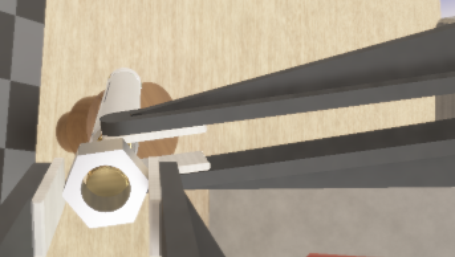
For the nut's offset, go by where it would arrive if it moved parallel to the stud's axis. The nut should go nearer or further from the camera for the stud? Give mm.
Further, 4 mm.
